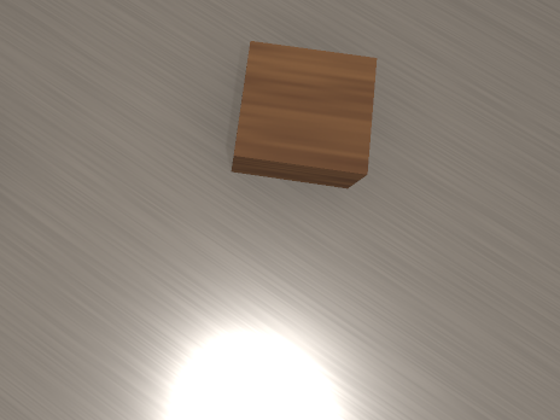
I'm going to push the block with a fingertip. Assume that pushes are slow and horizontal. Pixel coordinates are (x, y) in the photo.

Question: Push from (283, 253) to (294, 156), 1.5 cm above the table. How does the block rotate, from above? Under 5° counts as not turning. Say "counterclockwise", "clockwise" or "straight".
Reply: straight
